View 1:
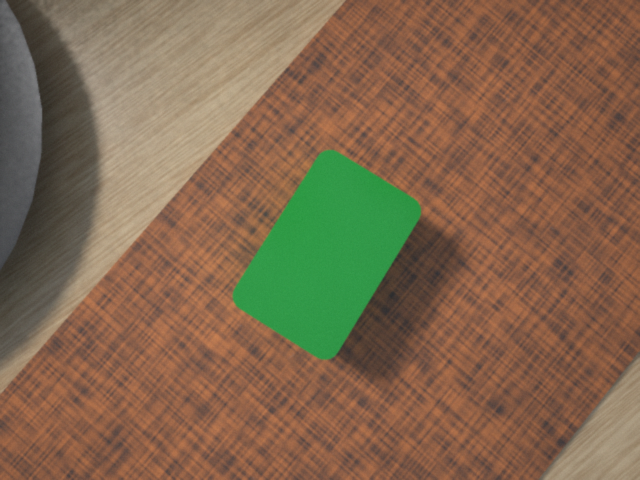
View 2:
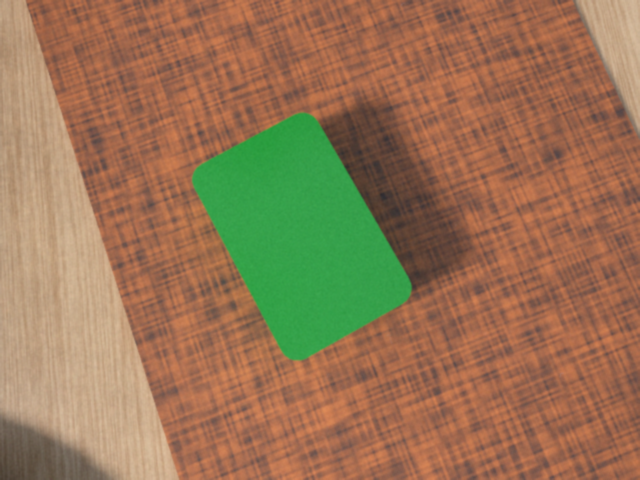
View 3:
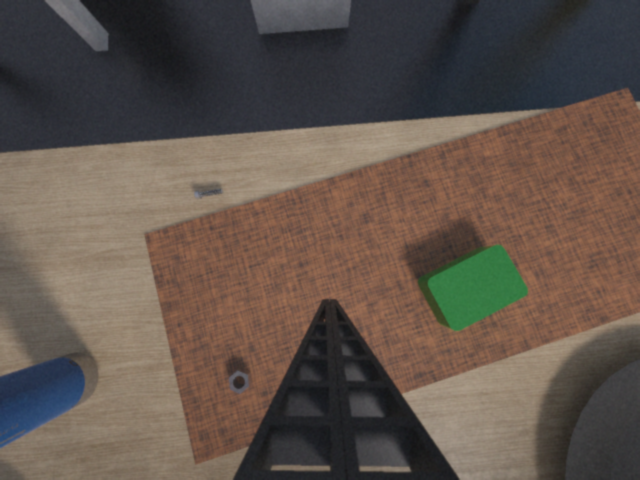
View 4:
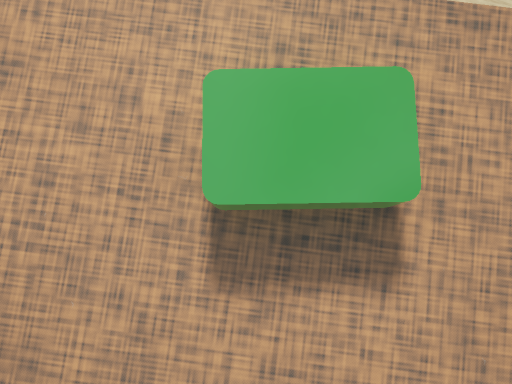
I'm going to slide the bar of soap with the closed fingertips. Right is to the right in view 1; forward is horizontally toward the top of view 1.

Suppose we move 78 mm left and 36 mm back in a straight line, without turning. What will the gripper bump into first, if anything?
Nothing
